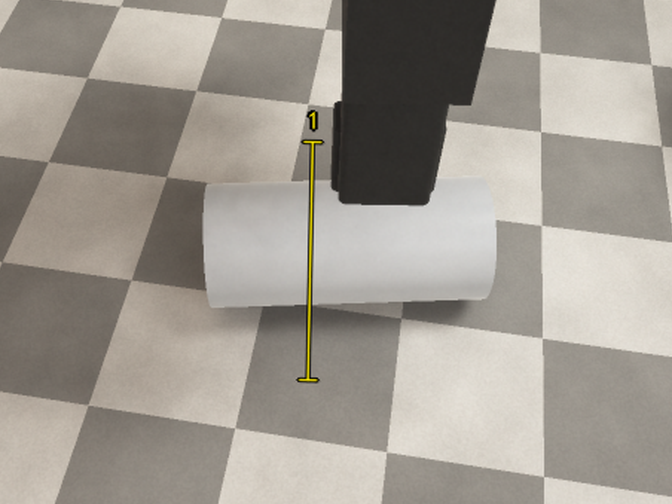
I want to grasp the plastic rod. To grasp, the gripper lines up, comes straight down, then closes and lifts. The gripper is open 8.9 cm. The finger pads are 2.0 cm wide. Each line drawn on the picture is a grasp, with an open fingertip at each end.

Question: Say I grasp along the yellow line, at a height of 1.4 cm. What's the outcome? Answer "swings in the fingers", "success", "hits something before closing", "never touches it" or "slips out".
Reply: success
